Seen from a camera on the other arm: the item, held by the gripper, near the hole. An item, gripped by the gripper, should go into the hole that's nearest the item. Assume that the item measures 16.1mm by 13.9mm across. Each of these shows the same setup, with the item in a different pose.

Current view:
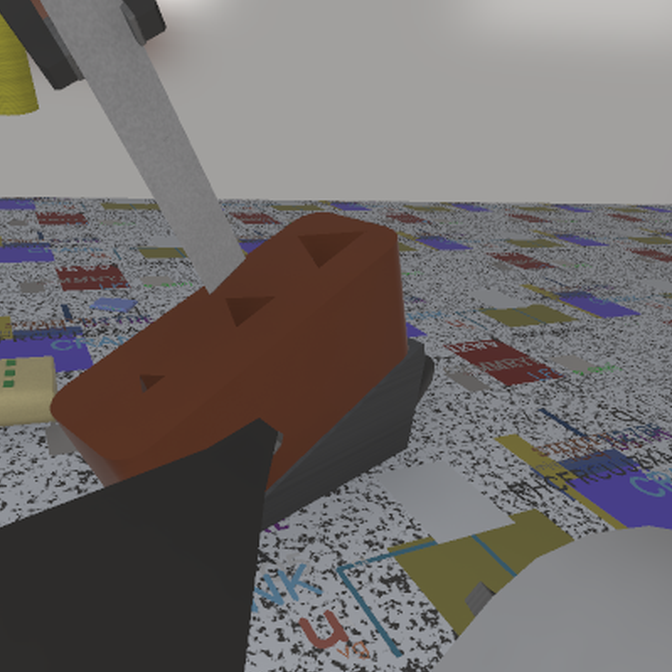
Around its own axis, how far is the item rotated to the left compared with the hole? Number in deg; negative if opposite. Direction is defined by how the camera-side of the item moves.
0
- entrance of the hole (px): (245, 307)
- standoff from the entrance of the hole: 12 mm

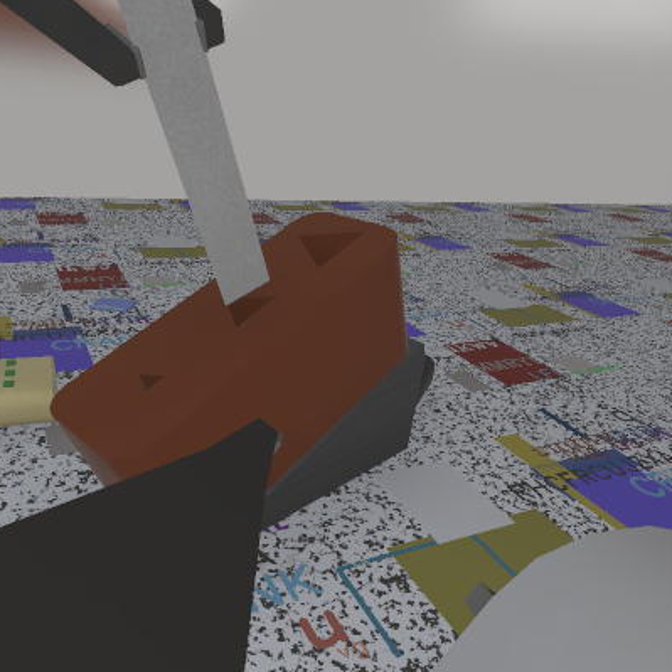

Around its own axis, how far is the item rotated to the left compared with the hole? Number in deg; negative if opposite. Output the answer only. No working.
11
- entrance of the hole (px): (245, 307)
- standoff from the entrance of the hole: 7 mm

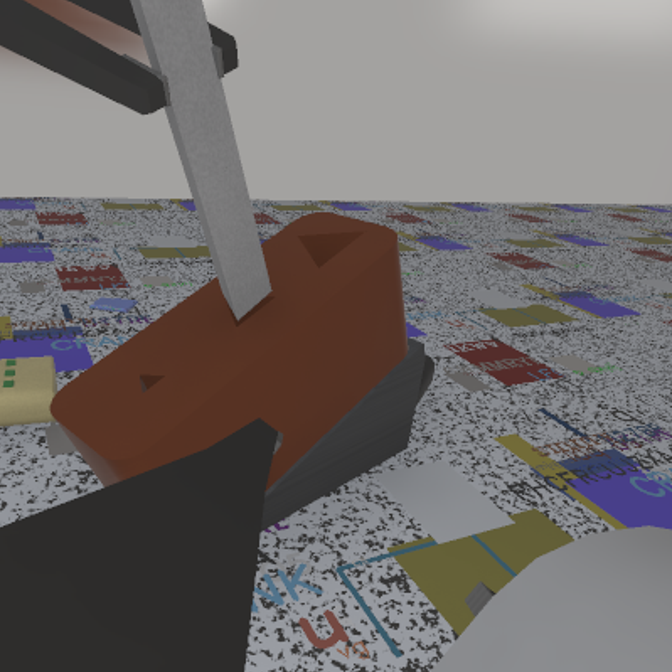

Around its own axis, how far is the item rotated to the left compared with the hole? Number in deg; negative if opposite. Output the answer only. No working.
-4
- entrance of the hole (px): (245, 307)
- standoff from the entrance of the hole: 1 mm

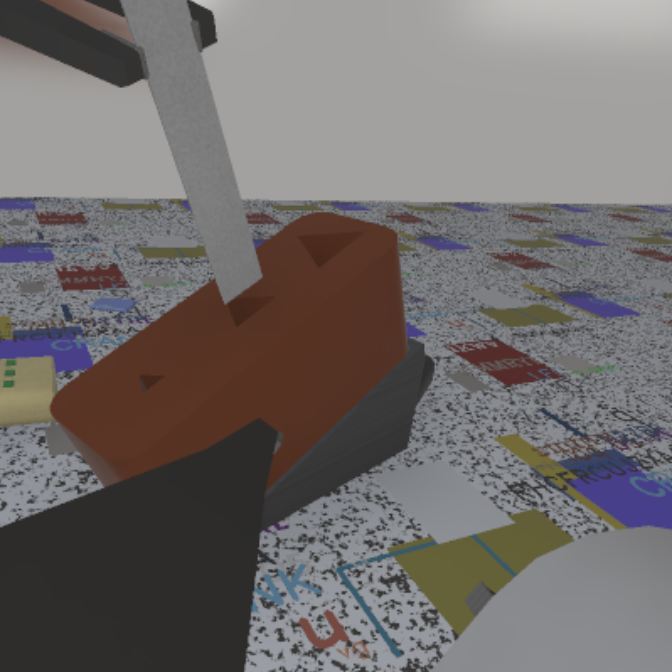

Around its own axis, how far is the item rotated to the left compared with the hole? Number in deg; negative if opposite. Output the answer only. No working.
0
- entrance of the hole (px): (245, 307)
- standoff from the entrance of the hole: 6 mm

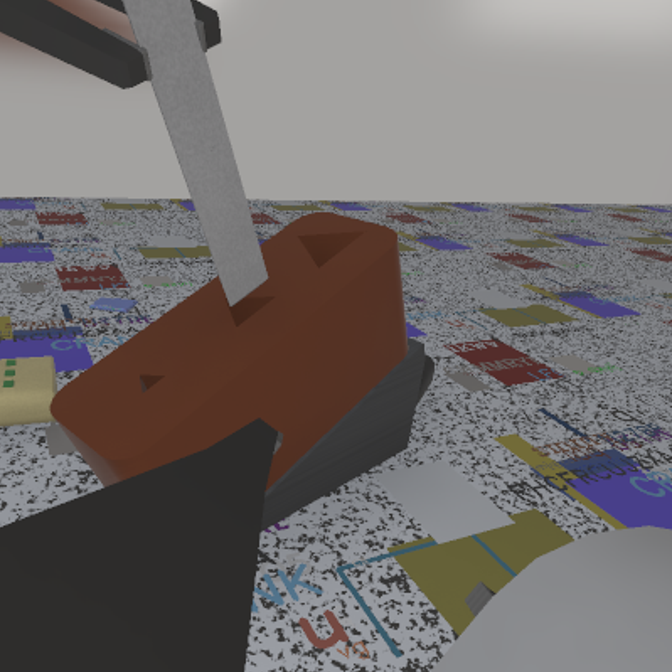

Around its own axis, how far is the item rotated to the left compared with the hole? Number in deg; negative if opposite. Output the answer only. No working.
0
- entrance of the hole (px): (245, 307)
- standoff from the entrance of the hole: 6 mm

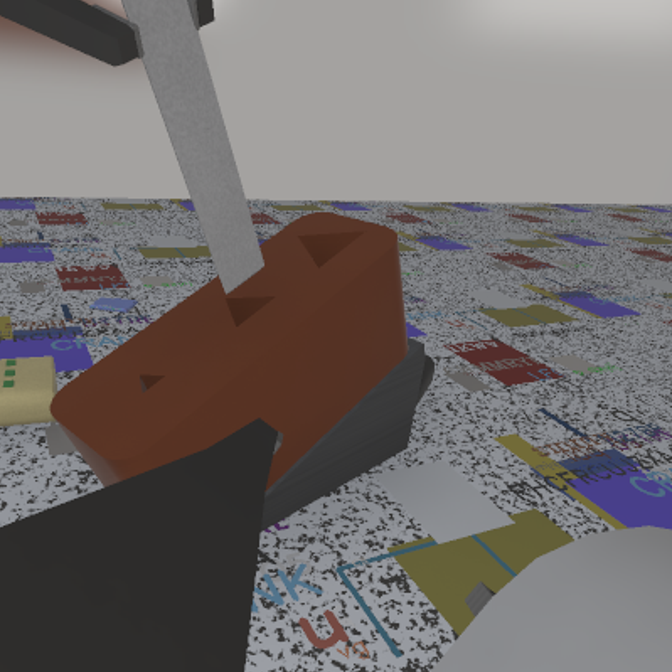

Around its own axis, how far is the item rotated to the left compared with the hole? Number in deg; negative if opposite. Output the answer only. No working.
0
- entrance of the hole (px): (245, 307)
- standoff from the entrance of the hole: 10 mm

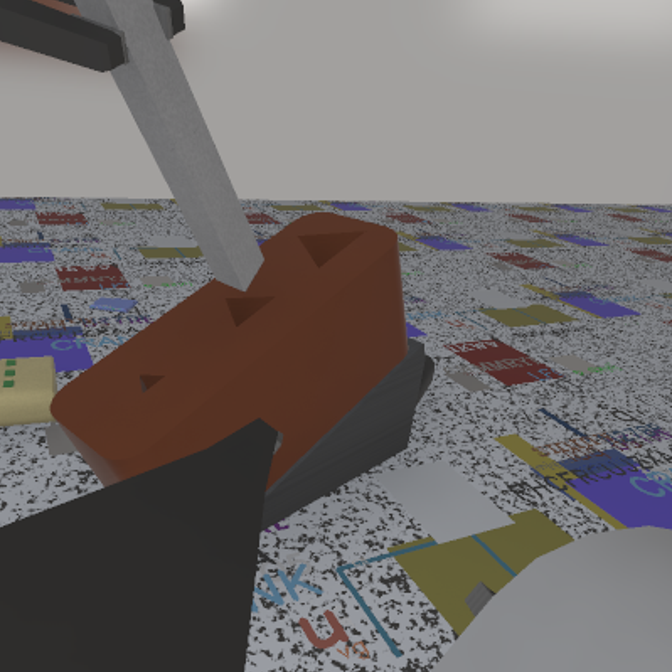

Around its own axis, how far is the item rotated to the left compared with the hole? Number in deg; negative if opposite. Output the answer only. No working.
-24
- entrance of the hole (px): (245, 307)
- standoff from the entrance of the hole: 9 mm

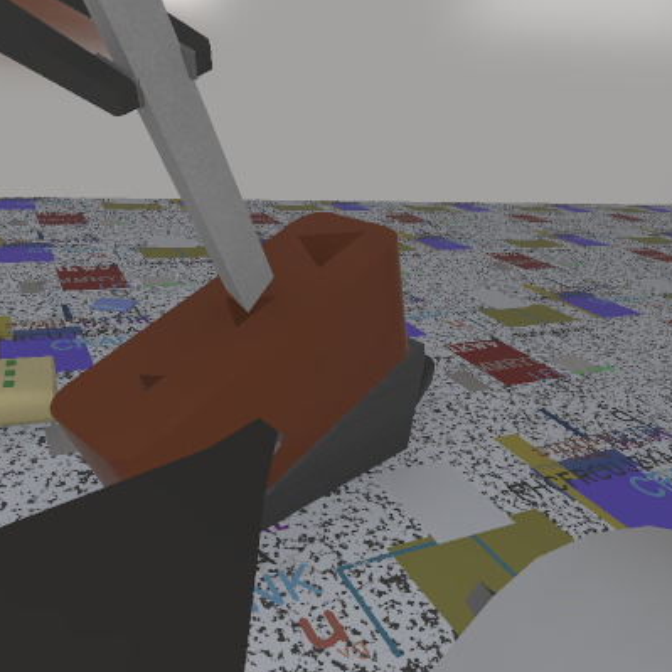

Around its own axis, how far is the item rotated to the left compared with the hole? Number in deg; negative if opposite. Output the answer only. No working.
-13
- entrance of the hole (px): (245, 307)
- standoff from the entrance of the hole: 3 mm
